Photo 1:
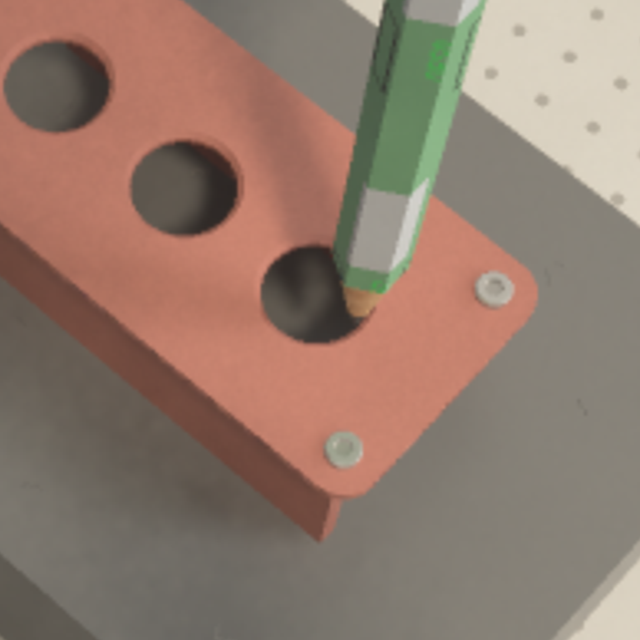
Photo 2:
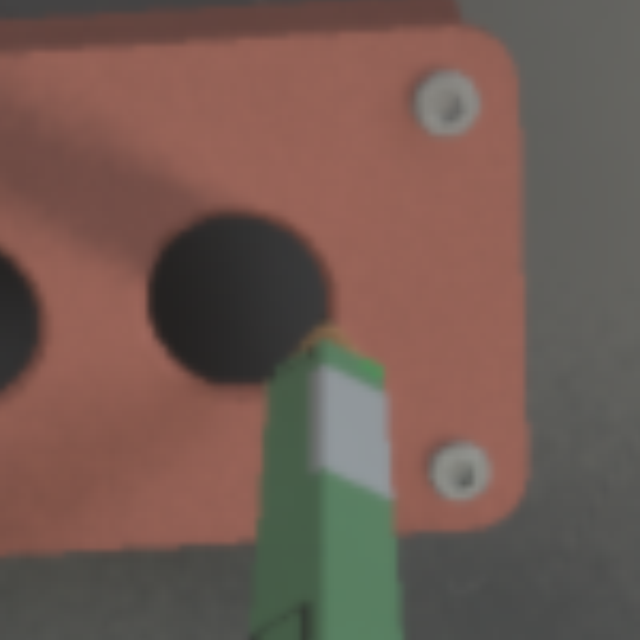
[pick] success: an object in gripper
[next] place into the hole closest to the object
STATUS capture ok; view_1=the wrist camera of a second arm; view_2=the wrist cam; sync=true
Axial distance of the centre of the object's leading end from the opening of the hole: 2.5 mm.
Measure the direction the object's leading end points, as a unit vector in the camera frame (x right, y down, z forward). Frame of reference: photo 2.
[0.00, -0.44, 0.90]

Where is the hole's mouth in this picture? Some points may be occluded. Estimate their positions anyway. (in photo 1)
(316, 290)

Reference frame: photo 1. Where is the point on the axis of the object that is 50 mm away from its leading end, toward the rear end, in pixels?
(405, 118)

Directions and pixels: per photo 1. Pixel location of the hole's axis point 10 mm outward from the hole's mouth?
(322, 255)

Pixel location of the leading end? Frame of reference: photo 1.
(355, 321)

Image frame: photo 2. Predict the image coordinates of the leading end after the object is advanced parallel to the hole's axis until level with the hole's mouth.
(327, 313)

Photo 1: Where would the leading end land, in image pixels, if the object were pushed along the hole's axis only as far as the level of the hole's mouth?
(353, 329)

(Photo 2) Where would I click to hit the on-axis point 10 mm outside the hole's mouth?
(231, 348)

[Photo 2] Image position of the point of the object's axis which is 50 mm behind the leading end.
(327, 600)

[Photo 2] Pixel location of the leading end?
(327, 323)

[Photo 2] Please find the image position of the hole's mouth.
(235, 306)

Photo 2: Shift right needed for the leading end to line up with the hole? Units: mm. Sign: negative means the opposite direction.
-7

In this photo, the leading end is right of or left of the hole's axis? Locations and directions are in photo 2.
Right

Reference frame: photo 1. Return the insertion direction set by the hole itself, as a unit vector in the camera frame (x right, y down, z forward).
[0.02, 0.31, 0.95]

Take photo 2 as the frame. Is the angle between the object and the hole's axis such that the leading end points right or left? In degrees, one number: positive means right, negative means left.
0.0
